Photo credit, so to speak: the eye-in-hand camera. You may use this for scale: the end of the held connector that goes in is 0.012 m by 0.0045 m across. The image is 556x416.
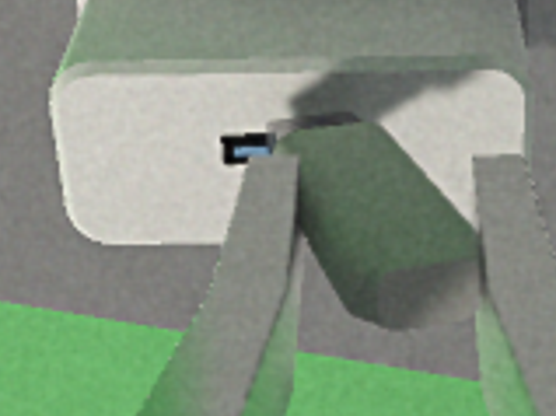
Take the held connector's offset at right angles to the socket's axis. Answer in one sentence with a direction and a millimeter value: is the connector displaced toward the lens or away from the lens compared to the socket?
It is displaced 5.0 mm toward the lens.
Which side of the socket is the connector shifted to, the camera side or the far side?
The camera side, 5.0 mm.
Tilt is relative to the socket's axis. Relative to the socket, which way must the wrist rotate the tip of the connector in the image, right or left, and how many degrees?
Right, 14 degrees
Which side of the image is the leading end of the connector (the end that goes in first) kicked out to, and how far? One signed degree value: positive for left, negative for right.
14°
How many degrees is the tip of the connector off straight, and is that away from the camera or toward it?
16°, away from the camera
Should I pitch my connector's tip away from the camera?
No.
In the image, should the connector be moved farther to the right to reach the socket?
No
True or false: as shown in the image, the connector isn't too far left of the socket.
True
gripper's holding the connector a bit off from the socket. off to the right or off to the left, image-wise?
to the right
